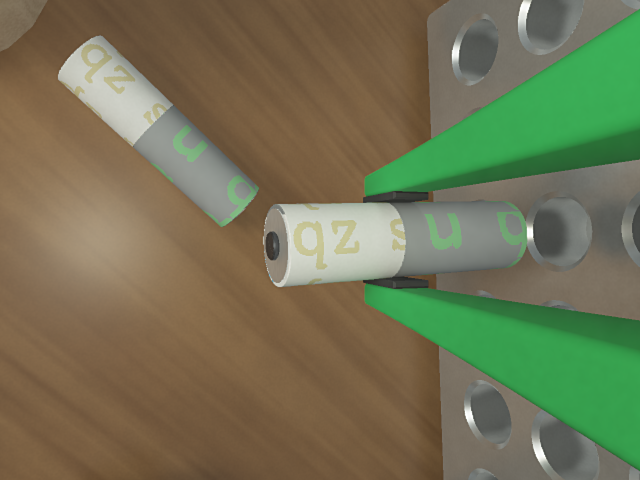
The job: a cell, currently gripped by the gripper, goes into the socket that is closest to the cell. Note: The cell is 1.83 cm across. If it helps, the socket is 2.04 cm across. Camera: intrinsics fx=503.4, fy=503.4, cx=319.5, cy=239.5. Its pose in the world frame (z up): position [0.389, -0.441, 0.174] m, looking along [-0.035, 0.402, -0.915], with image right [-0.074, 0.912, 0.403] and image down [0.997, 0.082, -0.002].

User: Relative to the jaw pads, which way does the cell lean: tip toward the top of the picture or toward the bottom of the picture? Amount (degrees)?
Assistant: 2° up

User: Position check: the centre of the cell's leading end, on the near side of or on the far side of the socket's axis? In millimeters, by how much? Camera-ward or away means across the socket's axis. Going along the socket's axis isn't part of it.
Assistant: 1.9 mm to the near side

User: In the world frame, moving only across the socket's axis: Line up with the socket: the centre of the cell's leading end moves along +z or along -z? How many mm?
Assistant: 1.9 mm -z

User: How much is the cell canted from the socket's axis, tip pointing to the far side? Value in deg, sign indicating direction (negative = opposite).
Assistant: 0

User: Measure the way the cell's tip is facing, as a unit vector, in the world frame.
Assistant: [-0.12, 0.99, 0.00]

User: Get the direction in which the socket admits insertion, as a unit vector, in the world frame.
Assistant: [-0.12, 0.99, 0.00]
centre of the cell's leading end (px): (502, 234)
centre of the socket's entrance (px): (556, 231)
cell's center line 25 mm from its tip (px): (426, 238)
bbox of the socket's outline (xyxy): [528, 196, 586, 266]
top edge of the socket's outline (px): (554, 196)
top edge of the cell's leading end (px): (500, 200)
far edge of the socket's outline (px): (528, 233)
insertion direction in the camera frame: [0.91, -0.04, 0.40]
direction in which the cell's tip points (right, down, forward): [0.91, -0.04, 0.40]
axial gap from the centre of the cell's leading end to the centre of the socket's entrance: 22.2 mm
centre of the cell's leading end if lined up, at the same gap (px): (497, 234)
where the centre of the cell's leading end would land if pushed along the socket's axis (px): (561, 231)
